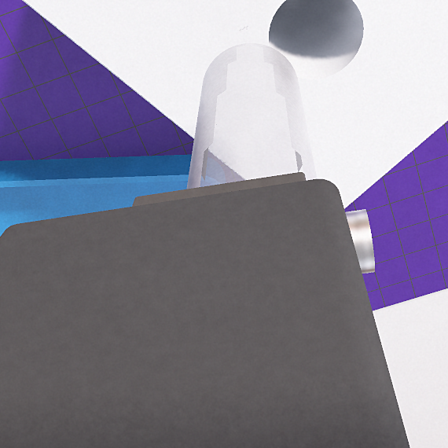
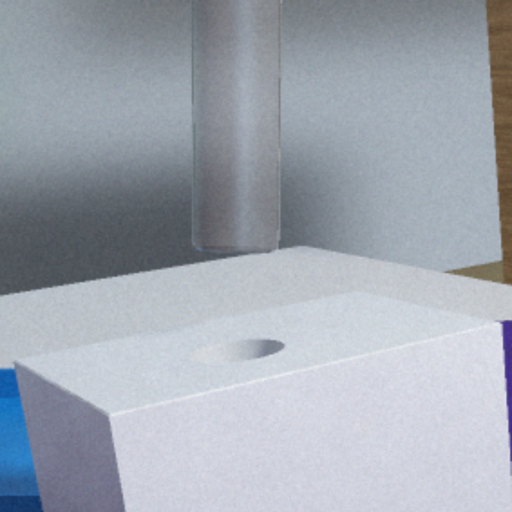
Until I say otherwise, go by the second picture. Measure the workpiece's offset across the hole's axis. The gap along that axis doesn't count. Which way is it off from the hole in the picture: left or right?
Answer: Right

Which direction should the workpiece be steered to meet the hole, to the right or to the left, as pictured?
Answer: It should be steered to the left.

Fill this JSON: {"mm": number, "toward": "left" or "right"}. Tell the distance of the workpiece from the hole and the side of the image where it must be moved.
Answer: {"mm": 3, "toward": "left"}

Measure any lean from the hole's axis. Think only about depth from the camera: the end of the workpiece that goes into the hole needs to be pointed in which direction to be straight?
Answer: Away from the camera

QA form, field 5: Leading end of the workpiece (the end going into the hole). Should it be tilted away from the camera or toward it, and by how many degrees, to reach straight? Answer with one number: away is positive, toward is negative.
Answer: 2°

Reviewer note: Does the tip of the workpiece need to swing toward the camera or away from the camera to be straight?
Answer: The tip needs to swing 2° away from the camera.

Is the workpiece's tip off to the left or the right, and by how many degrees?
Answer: The left, 8°

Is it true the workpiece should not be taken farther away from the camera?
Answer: Yes

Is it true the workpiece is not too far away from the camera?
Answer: No
